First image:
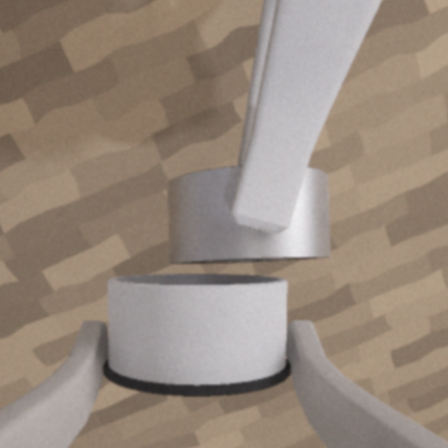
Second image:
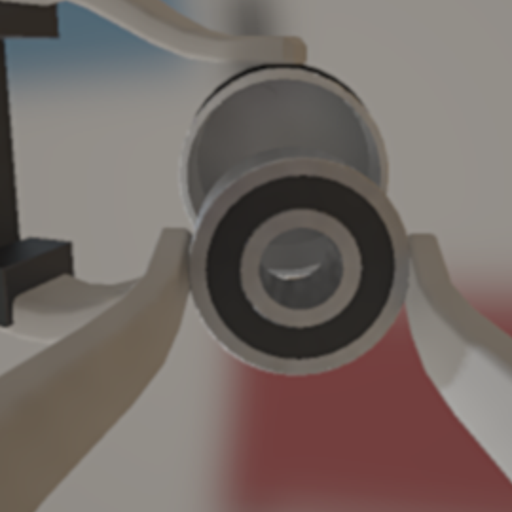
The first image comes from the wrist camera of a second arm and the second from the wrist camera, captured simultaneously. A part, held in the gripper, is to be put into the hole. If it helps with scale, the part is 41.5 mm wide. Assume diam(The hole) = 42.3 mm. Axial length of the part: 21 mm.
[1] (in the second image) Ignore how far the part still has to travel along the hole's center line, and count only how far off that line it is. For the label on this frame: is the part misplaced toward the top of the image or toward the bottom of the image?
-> Bottom
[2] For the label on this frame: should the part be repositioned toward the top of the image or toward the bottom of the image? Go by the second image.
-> Top
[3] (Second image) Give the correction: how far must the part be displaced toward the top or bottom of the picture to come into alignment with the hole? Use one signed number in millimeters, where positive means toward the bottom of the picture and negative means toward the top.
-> -14 mm
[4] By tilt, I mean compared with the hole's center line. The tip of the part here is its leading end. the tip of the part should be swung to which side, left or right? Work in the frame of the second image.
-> right
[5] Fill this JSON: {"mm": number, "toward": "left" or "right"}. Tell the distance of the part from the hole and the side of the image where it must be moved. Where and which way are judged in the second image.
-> {"mm": 2, "toward": "left"}
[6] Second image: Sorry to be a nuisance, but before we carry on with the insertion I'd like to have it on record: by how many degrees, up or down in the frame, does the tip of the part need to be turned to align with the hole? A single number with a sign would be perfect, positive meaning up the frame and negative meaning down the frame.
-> +2°
